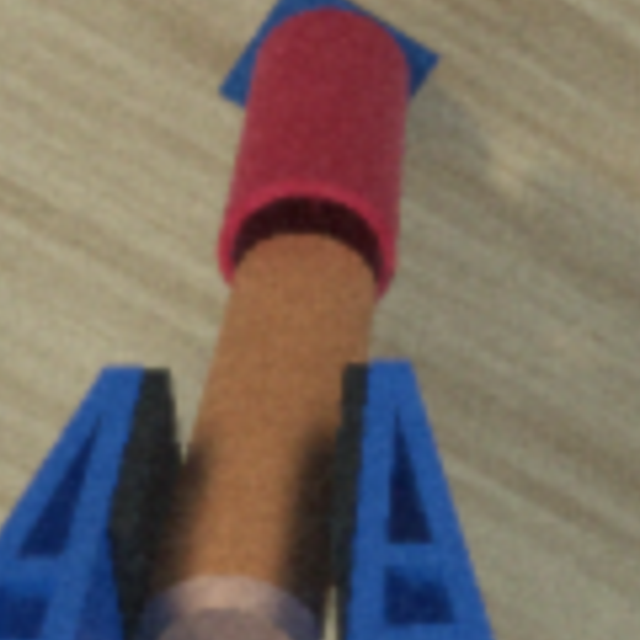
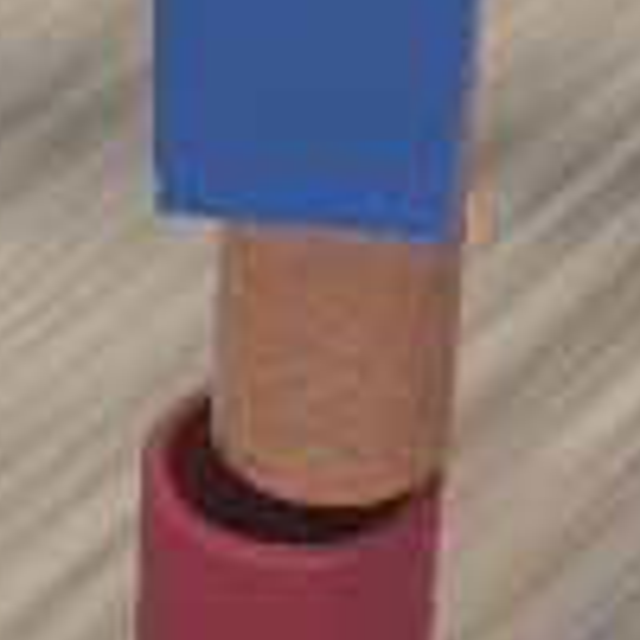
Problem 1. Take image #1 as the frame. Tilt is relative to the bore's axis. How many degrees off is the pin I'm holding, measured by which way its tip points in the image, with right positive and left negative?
2.4°
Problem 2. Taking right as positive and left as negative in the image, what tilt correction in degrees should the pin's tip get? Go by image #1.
-2.4°
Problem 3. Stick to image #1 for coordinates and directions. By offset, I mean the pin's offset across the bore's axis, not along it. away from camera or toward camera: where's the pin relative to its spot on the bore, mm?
away from camera, 2 mm
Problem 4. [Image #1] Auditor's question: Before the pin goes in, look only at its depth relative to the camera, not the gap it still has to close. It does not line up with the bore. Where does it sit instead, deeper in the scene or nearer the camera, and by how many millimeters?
Deeper in the scene, 2 mm
